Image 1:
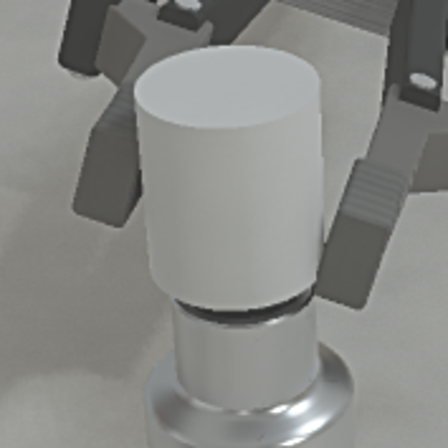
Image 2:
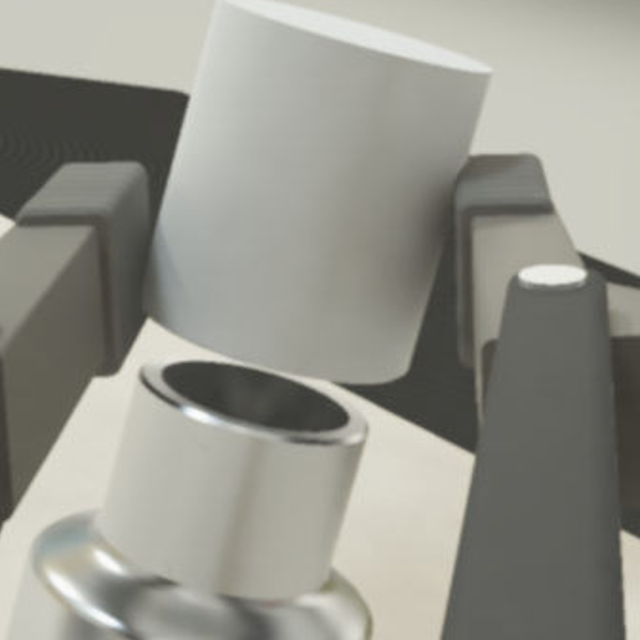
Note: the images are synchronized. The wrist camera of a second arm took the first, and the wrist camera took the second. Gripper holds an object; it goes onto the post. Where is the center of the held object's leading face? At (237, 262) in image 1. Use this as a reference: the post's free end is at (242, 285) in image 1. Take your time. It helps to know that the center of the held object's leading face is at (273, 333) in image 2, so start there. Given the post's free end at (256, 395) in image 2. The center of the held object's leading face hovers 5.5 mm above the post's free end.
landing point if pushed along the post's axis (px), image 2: (258, 388)
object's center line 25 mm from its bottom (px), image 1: (228, 114)
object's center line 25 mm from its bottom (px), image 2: (342, 81)
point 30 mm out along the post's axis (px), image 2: (340, 89)
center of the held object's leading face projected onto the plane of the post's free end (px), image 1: (239, 293)
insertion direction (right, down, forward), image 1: [0.05, 0.87, 0.50]

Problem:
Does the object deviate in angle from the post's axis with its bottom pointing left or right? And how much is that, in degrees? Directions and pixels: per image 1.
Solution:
0 deg
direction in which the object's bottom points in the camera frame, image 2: [-0.27, 0.96, 0.12]
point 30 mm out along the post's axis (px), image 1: (232, 110)

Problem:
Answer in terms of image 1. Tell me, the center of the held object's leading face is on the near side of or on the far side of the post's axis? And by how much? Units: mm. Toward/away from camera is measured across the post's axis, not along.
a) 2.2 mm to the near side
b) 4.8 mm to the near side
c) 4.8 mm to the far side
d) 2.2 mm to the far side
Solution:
a
